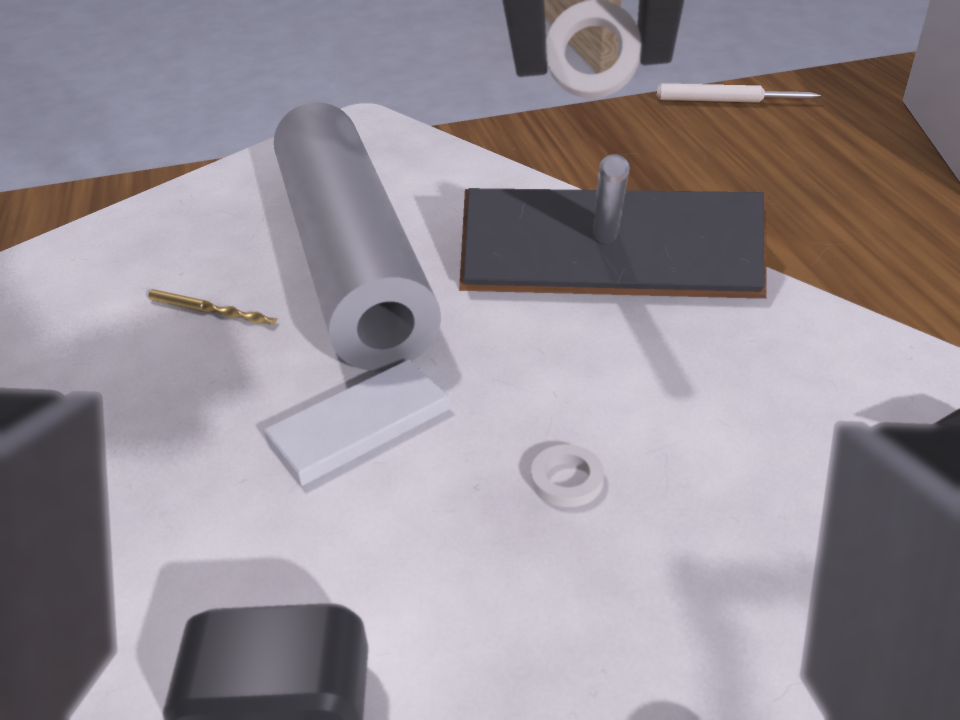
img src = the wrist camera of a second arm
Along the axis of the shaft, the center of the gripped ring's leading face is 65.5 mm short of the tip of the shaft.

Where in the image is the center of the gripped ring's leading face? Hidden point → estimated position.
[593, 53]

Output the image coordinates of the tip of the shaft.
[614, 166]

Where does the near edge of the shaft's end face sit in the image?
[613, 177]

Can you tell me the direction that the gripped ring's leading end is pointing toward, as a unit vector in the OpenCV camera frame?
[0.16, 0.08, 0.98]

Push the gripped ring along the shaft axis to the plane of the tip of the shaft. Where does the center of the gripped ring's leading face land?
[586, 169]

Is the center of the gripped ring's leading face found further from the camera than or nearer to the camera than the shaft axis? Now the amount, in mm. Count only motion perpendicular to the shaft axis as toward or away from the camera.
1.4 mm nearer

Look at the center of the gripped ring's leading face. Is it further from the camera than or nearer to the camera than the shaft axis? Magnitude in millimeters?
1.4 mm nearer

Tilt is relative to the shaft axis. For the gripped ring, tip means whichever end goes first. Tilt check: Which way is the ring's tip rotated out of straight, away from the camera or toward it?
The tip is rotated 6.3° away from the camera.

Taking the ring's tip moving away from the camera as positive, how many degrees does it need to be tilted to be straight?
-6.3°

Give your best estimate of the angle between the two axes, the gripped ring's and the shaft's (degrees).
7.1
